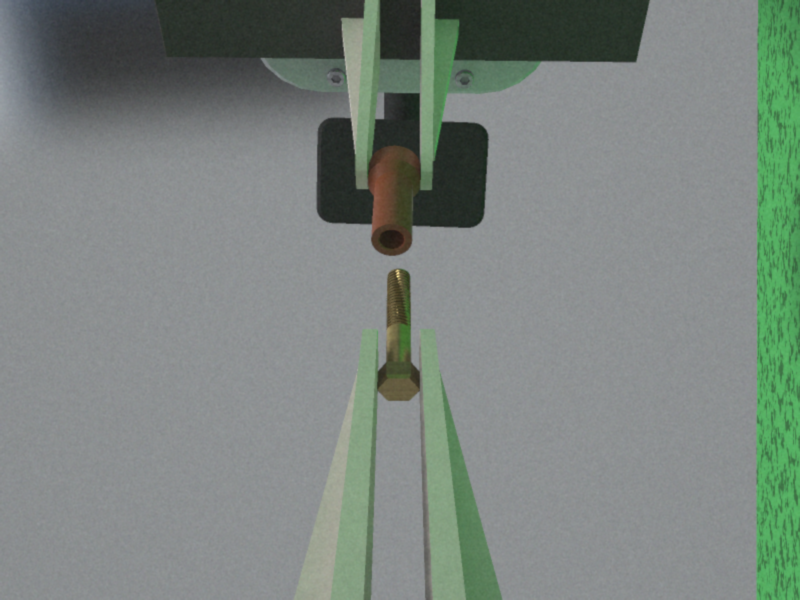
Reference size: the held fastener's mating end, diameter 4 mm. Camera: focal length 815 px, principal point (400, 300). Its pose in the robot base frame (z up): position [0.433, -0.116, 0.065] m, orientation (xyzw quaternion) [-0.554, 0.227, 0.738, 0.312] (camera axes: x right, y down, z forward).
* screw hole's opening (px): (391, 240)
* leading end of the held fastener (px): (398, 276)
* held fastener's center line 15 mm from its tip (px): (398, 344)
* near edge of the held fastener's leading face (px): (399, 267)
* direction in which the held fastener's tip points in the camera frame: [0.00, -0.72, 0.69]
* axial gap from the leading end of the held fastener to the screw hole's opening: 9.3 mm
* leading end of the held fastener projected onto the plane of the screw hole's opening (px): (399, 240)
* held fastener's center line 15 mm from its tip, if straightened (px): (396, 341)
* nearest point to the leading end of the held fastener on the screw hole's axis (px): (390, 275)

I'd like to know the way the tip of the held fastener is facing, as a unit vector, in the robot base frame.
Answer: [0.05, 0.98, 0.20]

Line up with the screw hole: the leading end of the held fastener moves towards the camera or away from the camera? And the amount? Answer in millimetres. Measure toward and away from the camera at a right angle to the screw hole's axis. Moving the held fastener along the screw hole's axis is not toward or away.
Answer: 0.1 mm towards

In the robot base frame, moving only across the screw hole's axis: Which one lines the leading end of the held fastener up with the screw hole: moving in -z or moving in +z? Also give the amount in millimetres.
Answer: 1.4 mm +z

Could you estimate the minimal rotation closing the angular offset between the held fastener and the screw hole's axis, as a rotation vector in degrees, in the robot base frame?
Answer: [-1, -1, 3]

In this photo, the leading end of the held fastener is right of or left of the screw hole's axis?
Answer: right

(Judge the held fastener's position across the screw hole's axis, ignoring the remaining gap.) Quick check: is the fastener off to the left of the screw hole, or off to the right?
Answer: It's off to the right.

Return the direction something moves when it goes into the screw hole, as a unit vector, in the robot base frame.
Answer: [0.00, 0.98, 0.19]

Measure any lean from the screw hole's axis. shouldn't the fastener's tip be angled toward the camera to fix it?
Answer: no
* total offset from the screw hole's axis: 1.4 mm
